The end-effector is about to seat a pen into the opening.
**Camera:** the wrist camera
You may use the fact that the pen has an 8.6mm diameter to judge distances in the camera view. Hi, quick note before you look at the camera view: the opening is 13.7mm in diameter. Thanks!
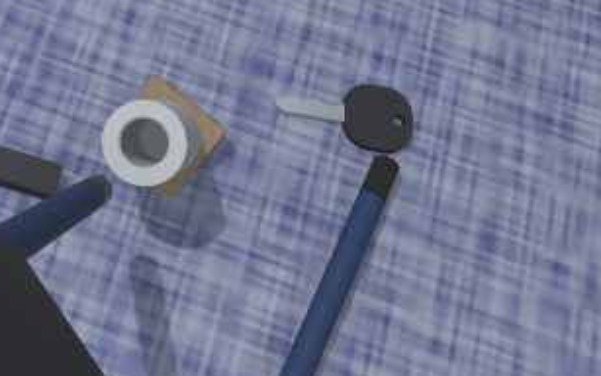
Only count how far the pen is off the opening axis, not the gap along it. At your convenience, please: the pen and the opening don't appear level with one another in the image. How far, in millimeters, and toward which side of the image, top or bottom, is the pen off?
Toward the bottom, 12 mm
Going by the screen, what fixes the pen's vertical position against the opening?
Bring it higher
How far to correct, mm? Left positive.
-11 mm
